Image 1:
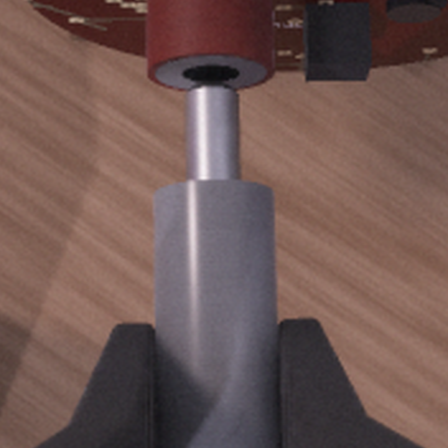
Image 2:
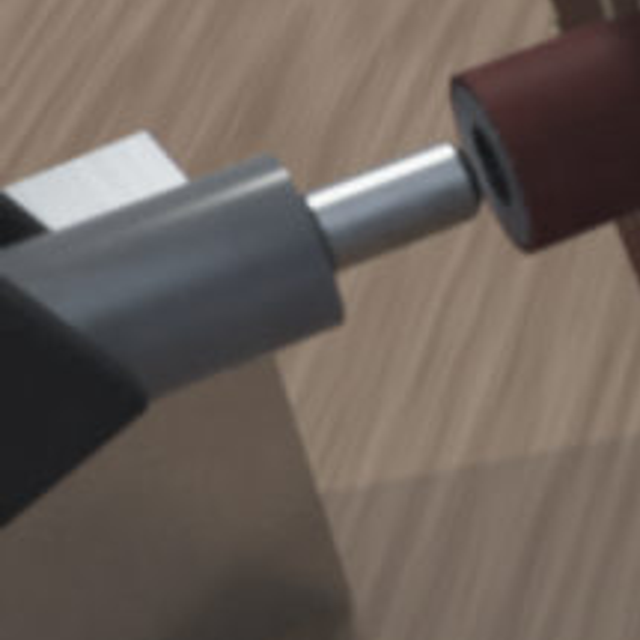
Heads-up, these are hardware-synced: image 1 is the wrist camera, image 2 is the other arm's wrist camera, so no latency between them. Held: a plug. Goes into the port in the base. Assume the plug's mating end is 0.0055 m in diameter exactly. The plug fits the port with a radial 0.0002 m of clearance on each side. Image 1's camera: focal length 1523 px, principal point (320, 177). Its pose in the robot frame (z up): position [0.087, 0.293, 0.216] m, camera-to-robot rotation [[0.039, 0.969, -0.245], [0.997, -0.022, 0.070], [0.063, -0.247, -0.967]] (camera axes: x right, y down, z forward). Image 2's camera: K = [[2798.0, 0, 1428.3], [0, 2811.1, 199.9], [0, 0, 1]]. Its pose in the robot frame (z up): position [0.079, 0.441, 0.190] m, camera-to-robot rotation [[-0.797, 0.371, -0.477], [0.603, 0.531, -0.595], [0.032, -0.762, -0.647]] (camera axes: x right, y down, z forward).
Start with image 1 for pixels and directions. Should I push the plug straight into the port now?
Yes. It's lined up and straight, so push it straight in.
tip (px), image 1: (211, 87)
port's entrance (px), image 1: (211, 73)
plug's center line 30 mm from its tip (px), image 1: (218, 387)
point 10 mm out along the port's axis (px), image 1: (213, 169)
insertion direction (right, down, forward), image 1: [-0.04, -0.97, 0.25]
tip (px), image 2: (471, 175)
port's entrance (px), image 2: (491, 165)
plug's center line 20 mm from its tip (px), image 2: (162, 294)
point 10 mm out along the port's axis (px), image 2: (342, 222)
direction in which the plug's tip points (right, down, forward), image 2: [0.80, -0.37, 0.48]
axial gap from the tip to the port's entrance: 1.4 mm
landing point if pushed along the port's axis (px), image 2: (492, 167)
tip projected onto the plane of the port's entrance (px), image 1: (211, 74)

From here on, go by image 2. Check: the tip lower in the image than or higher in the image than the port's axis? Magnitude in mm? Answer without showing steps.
lower, 0.1 mm
